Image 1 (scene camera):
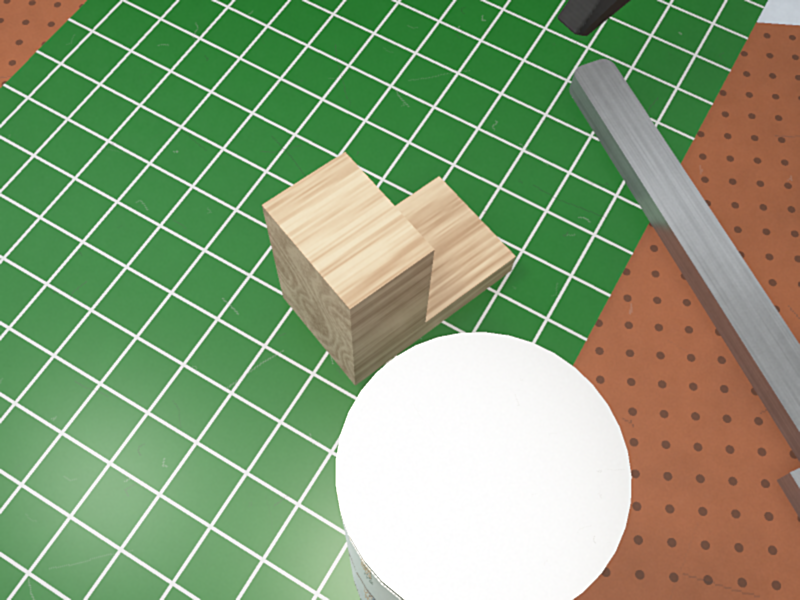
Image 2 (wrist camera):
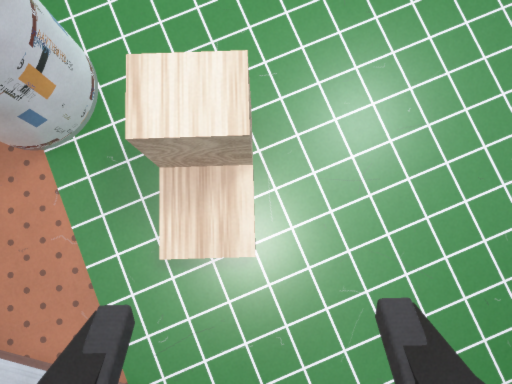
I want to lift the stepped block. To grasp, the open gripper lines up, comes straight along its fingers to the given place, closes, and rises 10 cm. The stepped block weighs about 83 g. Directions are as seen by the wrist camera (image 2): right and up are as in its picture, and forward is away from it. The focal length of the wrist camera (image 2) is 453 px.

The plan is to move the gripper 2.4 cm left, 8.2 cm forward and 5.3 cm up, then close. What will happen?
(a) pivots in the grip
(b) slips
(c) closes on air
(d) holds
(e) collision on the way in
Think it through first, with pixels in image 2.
Open fingertips: (129, 140) and (270, 136)
Their height above the table: 4.6 cm
Way in: clear.
The fingers overlap it by 1.2 cm from their tips.
Width at the pads: 4.6 cm
Once gripped, the pads press on it head-on.
Weight: about 83 g
Center of mass: (201, 140)
The pads can hold that.
Answer: d
